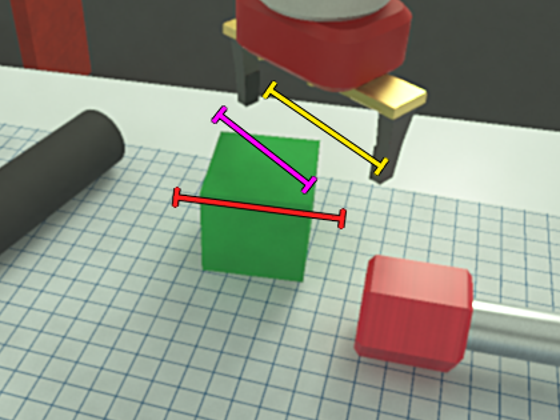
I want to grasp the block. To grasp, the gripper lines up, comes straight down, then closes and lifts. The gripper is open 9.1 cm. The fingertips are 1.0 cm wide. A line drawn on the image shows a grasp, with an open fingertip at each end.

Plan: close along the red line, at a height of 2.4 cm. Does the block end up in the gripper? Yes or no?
Yes
